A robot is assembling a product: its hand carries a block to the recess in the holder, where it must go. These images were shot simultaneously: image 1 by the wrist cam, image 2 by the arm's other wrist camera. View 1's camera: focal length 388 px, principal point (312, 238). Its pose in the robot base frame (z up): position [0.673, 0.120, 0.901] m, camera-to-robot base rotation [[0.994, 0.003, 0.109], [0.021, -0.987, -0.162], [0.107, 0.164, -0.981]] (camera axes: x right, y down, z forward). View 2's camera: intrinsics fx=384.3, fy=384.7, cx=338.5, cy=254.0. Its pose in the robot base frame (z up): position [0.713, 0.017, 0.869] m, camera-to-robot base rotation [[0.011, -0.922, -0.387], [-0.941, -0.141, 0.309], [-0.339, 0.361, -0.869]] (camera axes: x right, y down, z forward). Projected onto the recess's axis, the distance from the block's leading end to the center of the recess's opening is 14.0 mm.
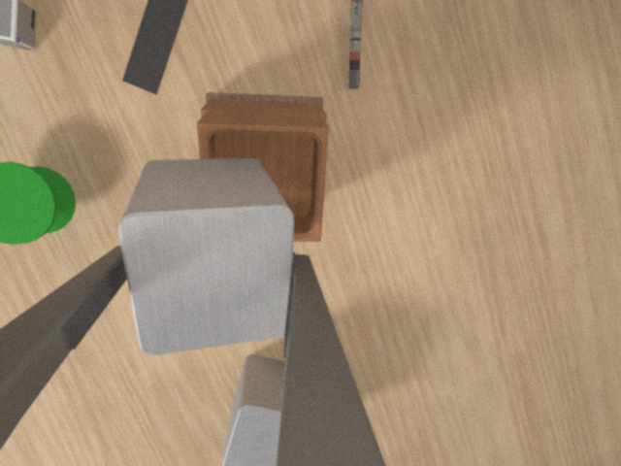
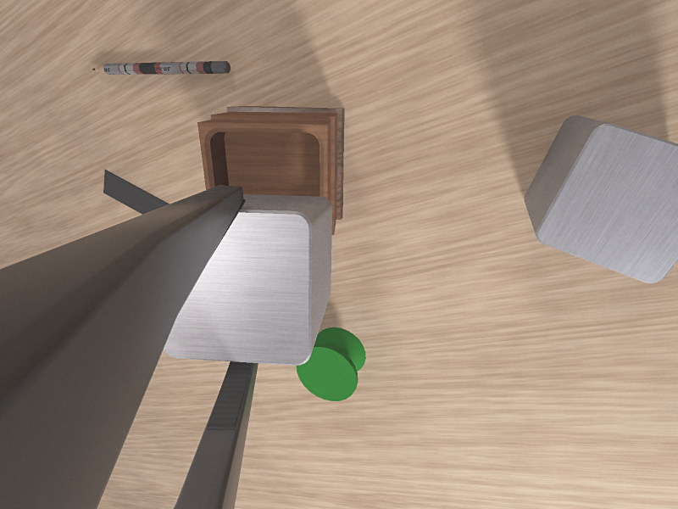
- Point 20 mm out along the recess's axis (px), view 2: (256, 198)
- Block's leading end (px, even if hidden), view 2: (279, 248)
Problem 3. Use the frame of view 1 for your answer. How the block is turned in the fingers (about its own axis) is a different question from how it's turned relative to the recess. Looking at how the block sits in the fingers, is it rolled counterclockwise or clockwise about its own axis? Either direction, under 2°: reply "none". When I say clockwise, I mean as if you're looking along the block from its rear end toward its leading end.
none
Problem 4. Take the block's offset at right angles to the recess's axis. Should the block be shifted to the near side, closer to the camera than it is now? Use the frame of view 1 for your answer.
Yes
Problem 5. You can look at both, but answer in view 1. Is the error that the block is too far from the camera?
Yes
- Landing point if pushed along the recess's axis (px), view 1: (212, 201)
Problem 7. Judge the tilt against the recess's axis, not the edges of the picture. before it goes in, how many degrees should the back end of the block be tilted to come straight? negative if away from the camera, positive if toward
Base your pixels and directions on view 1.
-5°
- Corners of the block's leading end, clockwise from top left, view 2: (227, 195), (330, 198), (329, 299), (231, 294)
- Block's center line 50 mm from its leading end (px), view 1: (213, 263)
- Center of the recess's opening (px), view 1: (264, 188)
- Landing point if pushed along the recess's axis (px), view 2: (284, 238)
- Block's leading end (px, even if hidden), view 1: (208, 212)
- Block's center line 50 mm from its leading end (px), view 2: (246, 277)
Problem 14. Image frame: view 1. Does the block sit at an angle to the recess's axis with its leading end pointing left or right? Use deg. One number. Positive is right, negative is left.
-9
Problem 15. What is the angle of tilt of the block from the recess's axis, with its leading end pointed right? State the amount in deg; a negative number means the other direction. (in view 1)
-9
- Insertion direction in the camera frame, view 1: [-0.10, -0.46, 0.88]
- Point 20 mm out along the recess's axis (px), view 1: (263, 203)
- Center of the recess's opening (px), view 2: (266, 188)
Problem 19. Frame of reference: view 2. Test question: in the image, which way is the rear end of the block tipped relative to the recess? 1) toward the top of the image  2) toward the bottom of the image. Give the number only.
1
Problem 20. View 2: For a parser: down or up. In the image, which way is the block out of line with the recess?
down
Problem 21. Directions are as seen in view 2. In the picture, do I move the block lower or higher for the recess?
Move it higher in the picture.
